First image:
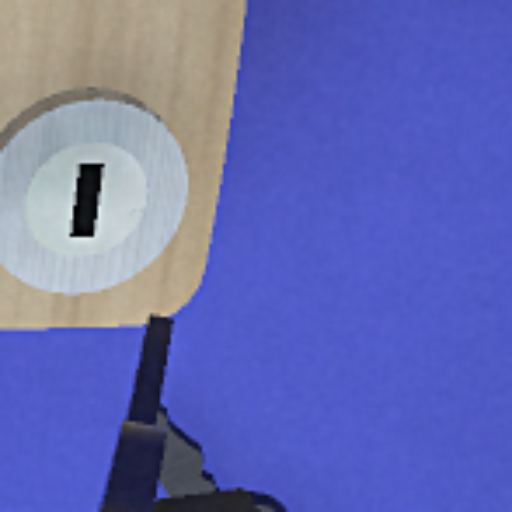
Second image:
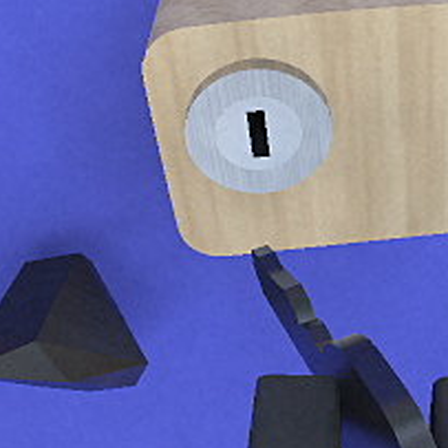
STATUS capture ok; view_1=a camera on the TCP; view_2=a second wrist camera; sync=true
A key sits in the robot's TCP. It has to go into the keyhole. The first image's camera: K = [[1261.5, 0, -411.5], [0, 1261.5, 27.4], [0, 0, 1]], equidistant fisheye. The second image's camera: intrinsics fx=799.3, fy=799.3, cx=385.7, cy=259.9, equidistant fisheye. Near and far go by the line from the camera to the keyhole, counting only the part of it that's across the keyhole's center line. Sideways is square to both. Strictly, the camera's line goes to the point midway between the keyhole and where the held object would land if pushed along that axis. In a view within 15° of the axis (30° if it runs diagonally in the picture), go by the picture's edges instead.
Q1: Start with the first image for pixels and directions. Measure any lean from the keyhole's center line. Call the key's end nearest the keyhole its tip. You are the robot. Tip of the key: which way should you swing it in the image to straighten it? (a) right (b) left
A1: b
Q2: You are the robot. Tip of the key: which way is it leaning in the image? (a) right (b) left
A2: a
